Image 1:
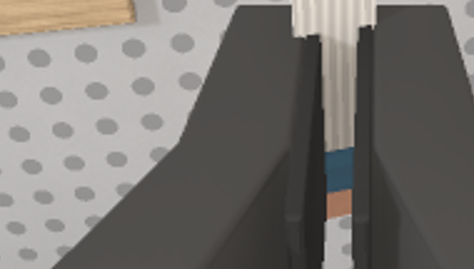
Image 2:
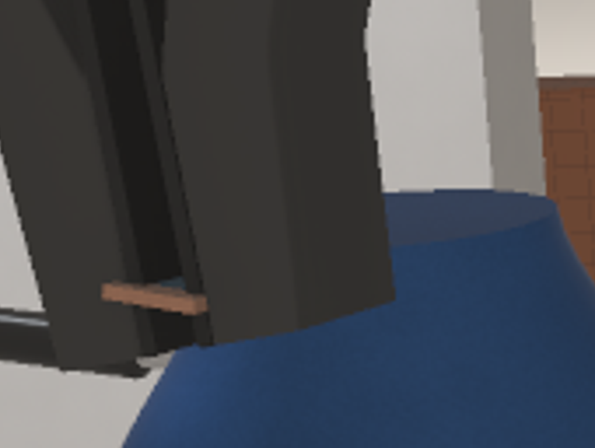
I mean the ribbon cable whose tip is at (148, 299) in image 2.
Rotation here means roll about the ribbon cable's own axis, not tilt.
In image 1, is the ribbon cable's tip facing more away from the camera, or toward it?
away

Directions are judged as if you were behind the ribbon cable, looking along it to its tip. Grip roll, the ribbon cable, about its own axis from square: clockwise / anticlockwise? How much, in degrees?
anticlockwise, 19 degrees

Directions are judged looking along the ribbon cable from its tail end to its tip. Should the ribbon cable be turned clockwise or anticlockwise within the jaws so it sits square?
clockwise
